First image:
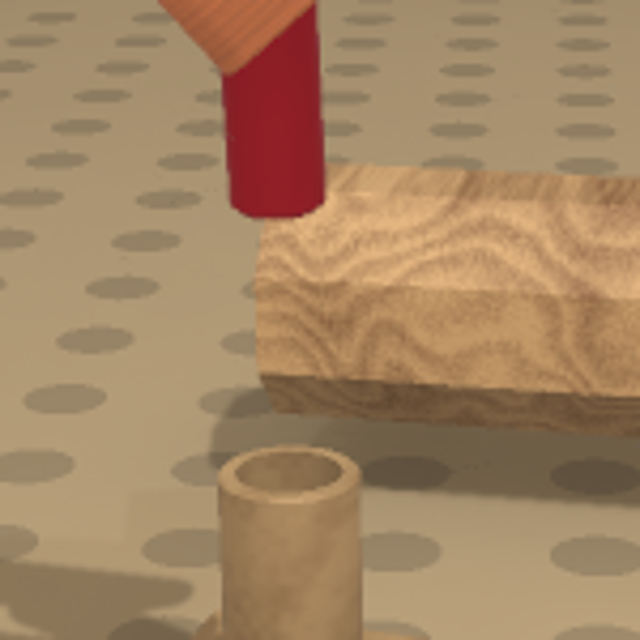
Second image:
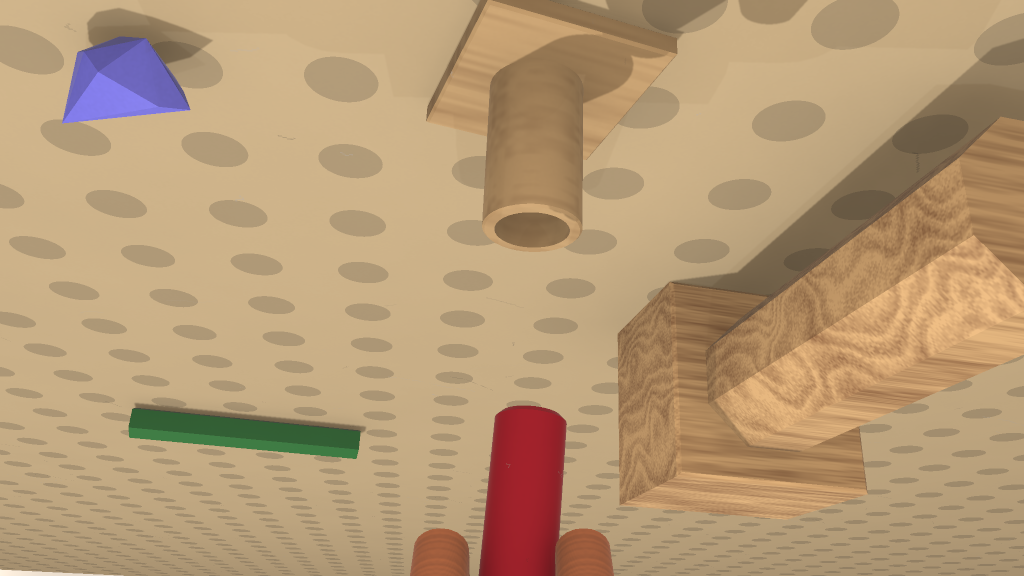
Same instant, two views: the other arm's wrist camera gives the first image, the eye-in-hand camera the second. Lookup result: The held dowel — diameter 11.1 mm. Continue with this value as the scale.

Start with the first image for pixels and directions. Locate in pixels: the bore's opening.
(288,471)
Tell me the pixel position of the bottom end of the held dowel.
(278,206)
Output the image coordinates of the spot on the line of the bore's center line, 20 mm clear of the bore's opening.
(284,311)
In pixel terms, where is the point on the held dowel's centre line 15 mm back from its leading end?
(271,77)
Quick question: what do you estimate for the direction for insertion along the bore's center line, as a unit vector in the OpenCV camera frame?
[0.01, 0.92, 0.40]
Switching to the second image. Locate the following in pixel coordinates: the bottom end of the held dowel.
(531,415)
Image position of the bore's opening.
(532,230)
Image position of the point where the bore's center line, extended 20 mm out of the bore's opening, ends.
(528,341)
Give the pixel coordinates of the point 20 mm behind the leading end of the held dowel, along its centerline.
(519,548)
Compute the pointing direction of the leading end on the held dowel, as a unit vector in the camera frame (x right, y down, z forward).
[0.09, -0.90, 0.43]
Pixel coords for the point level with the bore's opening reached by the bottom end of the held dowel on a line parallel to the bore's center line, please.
(536,229)
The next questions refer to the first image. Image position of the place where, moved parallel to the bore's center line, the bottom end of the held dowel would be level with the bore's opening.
(285,469)
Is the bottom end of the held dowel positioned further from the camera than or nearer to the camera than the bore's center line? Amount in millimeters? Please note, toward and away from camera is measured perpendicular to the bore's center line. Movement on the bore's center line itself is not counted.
further, 0.8 mm
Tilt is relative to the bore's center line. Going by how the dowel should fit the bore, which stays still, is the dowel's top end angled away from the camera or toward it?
The top end is angled 3 degrees toward the camera.
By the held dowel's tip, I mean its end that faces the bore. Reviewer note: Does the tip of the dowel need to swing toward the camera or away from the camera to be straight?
The tip needs to swing 3° toward the camera.
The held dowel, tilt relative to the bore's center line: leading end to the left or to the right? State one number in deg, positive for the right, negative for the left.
2
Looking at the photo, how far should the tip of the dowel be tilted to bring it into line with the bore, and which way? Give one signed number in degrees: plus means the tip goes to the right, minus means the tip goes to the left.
-2°
